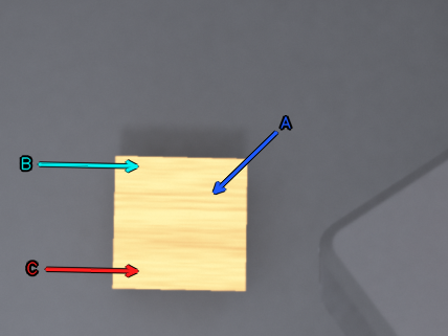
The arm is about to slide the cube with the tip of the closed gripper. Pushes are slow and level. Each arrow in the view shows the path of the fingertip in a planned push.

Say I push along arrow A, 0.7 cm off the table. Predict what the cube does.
It slides along with almost no turn.
